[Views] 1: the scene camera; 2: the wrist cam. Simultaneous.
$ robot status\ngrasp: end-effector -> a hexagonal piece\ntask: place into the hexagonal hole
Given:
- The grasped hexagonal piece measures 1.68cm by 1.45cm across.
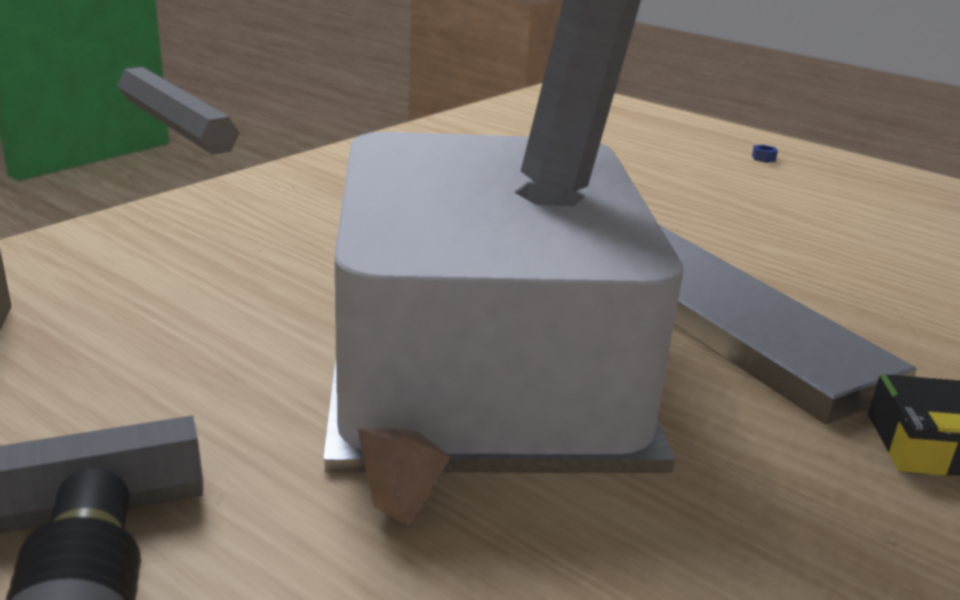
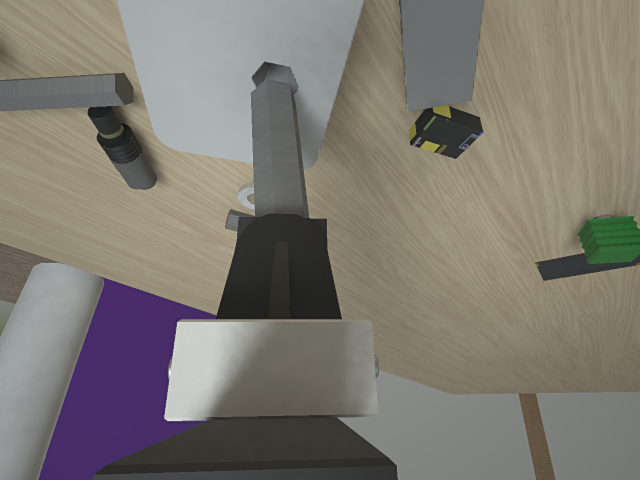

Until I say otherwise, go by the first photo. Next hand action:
Tilt the hexagonal piece's rear end 9° to the left and 3° toward the viewer, pivoting on its tip. Twist it 8° anticlockwise, as seen from its rear end. Move the hexagonal piece 0.6 mm to the left and 2.5 mm away from the viewer. Then push it straight in.
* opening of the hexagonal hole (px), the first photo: (550, 193)
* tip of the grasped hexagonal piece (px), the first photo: (554, 179)
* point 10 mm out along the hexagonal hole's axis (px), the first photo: (554, 154)
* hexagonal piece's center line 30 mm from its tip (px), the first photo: (587, 55)
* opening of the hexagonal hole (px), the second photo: (275, 83)
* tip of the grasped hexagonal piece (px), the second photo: (273, 97)
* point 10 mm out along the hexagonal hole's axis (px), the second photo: (272, 102)
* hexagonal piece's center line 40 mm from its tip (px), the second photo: (280, 185)
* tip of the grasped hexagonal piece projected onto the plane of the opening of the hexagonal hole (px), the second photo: (275, 89)
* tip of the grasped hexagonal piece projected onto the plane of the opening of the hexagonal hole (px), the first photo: (552, 197)
